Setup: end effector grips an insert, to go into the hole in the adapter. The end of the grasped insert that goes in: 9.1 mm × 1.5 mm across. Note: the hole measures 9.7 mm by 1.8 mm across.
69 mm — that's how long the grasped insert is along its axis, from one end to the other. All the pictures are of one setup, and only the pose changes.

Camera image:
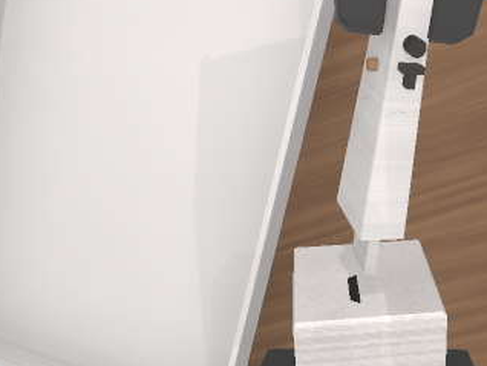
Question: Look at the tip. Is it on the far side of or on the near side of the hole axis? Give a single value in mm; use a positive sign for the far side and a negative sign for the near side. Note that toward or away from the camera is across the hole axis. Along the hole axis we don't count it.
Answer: -0.4
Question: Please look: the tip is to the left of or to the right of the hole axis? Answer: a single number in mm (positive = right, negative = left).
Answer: 1.6
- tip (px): (361, 262)
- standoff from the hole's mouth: 5.7 mm

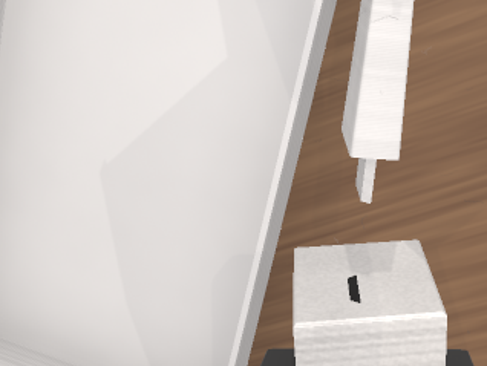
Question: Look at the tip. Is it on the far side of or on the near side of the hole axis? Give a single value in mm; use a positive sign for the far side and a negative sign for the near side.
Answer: -0.3
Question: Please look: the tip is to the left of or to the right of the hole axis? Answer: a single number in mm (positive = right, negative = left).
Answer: 2.0
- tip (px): (362, 193)
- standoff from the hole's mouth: 19.0 mm

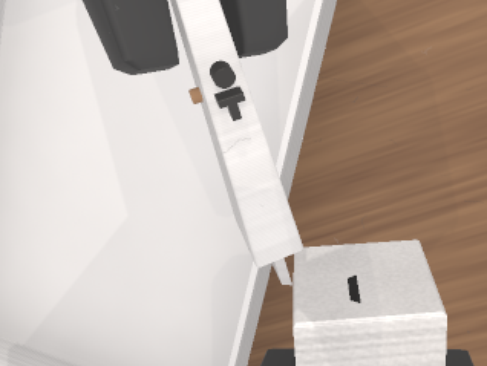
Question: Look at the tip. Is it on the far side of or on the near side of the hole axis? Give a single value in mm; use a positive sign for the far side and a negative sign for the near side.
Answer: -3.2
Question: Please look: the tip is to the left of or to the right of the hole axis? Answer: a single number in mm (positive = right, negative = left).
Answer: -12.6
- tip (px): (280, 270)
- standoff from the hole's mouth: 6.6 mm

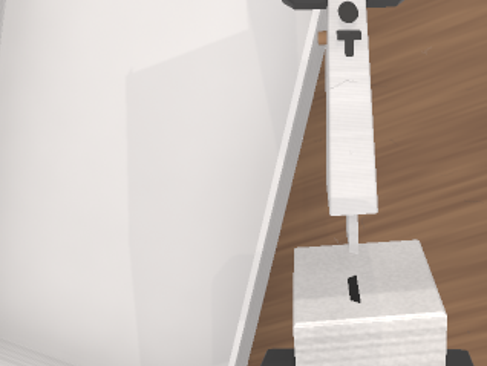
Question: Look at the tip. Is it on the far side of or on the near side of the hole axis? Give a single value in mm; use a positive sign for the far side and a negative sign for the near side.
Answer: 0.0
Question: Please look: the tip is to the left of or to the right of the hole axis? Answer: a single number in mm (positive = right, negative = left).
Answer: 0.0
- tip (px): (352, 242)
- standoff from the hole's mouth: 9.4 mm

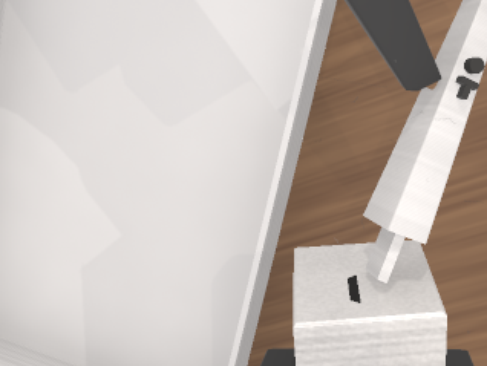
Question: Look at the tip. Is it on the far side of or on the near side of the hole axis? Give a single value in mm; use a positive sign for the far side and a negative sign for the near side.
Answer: 0.6
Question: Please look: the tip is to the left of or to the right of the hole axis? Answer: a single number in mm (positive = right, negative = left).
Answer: 3.8
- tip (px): (374, 275)
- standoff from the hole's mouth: 2.3 mm
